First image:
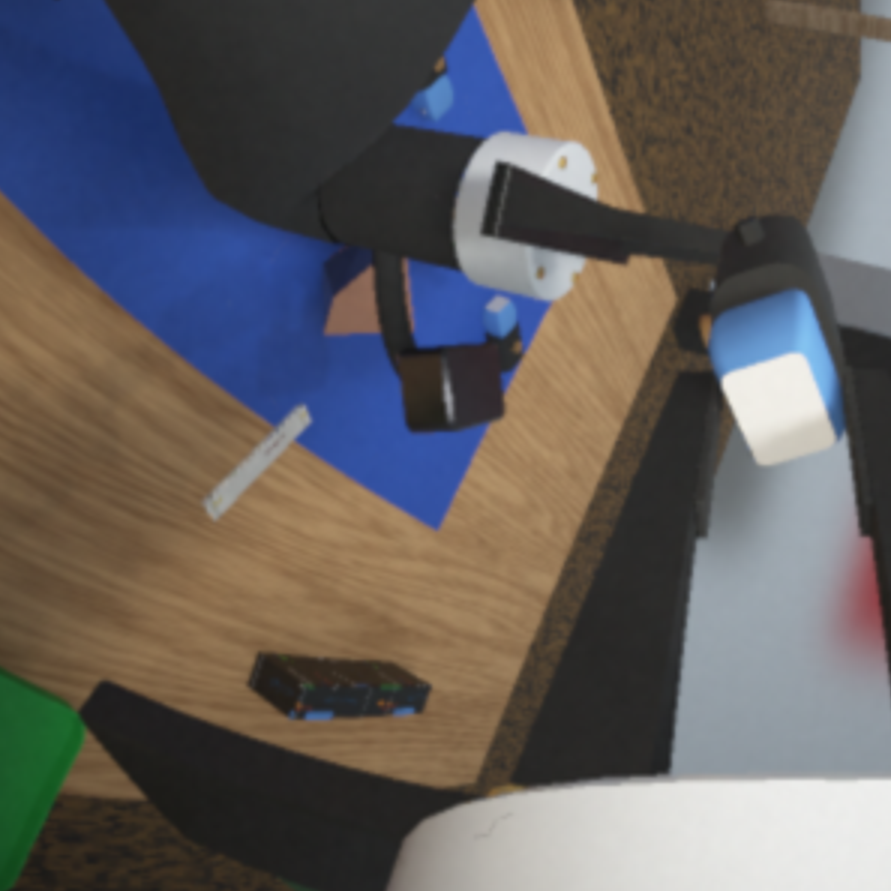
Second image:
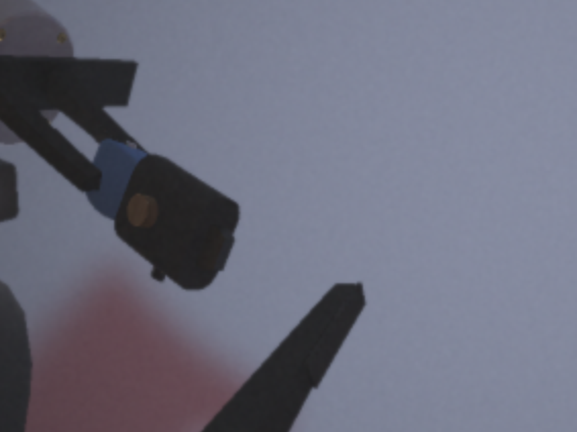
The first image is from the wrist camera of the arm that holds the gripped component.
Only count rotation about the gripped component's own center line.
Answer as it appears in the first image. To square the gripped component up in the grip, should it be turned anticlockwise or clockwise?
clockwise
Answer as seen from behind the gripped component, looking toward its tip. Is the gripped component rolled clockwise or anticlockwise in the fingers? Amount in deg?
19° anticlockwise
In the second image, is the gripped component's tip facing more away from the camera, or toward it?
toward
